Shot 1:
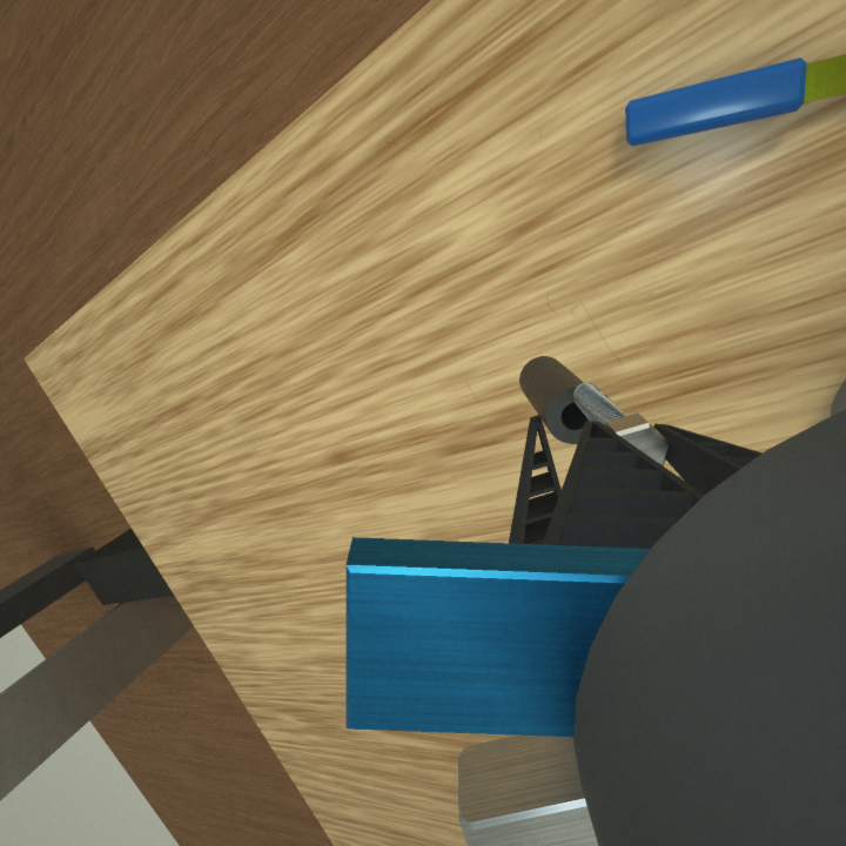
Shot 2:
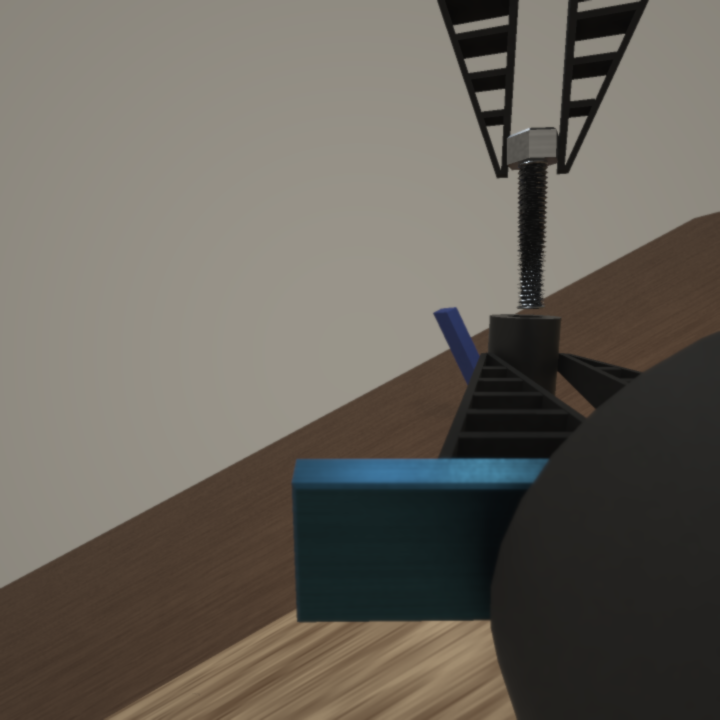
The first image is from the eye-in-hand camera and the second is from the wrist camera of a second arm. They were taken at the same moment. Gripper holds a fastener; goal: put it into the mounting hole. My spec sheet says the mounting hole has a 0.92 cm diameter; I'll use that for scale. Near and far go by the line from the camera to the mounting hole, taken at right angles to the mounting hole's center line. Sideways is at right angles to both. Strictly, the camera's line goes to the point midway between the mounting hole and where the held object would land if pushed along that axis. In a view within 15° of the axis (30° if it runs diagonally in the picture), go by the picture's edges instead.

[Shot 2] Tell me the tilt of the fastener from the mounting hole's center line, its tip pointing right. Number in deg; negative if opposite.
3
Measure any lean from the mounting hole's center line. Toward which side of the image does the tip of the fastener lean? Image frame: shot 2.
Right
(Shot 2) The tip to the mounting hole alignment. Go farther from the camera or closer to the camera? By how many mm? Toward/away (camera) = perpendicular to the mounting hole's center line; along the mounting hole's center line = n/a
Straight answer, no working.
Closer, 8 mm
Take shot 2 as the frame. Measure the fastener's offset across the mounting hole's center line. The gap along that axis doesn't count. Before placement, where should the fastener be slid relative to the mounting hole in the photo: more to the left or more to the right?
It should be slid more to the left.
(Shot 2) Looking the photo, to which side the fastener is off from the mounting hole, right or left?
Right
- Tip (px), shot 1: (586, 394)
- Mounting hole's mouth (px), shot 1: (576, 416)
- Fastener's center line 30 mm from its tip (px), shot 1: (615, 427)
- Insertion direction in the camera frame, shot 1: [0.00, -0.30, 0.95]
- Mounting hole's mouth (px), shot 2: (524, 316)
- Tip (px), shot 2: (530, 308)
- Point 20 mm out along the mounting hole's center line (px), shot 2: (529, 241)
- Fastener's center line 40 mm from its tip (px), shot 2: (532, 163)
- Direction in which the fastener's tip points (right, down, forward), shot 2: [0.04, 0.99, 0.14]
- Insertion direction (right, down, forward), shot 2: [-0.01, 0.99, 0.15]
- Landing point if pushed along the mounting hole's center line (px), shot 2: (530, 314)
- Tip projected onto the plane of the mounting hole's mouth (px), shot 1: (584, 393)
